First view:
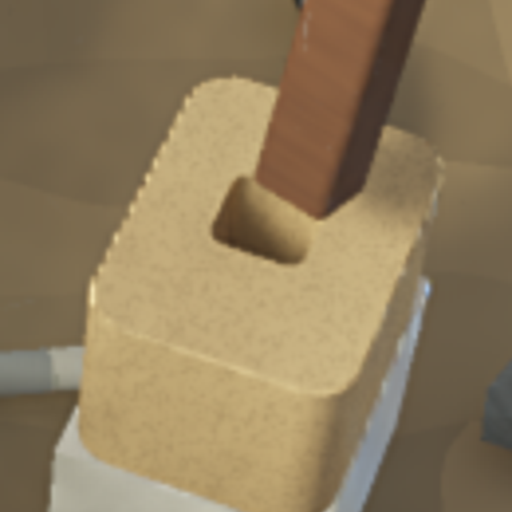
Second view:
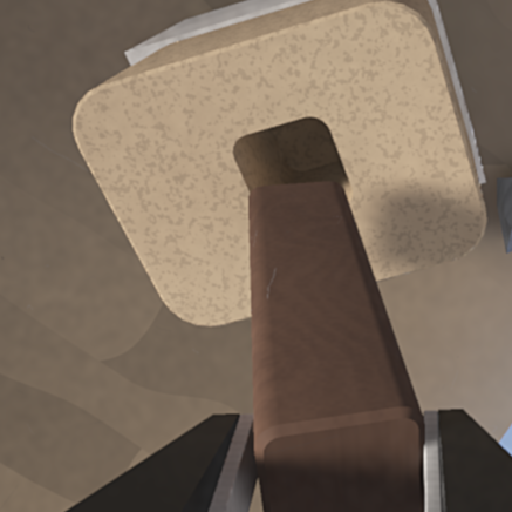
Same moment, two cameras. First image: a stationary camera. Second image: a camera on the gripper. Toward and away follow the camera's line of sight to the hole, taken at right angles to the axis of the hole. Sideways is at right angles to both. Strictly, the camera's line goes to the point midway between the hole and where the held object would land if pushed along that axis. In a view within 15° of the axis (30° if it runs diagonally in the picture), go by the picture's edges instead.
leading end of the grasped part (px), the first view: (308, 184)
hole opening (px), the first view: (268, 219)
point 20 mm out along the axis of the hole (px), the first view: (278, 164)
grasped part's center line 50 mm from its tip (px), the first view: (360, 14)
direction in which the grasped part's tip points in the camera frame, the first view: [-0.23, 0.75, 0.61]
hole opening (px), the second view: (293, 173)
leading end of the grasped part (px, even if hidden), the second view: (300, 225)
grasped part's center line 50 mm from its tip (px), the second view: (320, 342)
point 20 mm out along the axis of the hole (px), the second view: (280, 204)
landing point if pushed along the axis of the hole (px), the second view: (308, 200)
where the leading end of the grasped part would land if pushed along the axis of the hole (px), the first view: (300, 227)

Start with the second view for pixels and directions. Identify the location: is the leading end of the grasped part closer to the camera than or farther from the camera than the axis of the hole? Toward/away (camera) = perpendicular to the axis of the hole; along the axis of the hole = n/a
farther

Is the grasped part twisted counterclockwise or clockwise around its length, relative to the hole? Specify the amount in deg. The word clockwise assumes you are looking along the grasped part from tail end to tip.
clockwise, 17°

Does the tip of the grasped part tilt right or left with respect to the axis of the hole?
left

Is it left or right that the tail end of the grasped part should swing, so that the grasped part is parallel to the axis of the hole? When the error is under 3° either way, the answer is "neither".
left

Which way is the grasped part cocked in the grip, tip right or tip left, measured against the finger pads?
left

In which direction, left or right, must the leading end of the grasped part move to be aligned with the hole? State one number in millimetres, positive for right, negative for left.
-5.6

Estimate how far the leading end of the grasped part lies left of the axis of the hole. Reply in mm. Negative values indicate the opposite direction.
-5.6

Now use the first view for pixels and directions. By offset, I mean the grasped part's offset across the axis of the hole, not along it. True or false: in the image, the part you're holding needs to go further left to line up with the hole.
True
